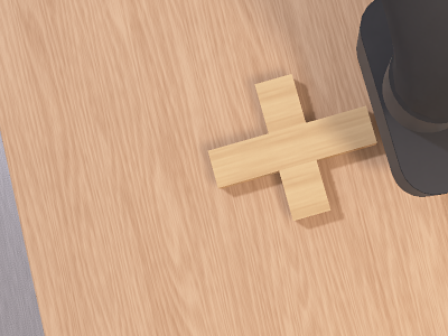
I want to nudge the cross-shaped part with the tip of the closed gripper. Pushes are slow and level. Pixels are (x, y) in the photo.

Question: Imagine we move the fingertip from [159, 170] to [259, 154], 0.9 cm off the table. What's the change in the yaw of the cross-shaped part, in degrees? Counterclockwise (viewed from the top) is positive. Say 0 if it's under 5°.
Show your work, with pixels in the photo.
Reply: In the photo, it goes mostly right.
The center of mass is at [293, 147].
The push's line passes through the center of mass.
Pushing right, through the center of mass, slides it with almost no turn.
Answer: 0
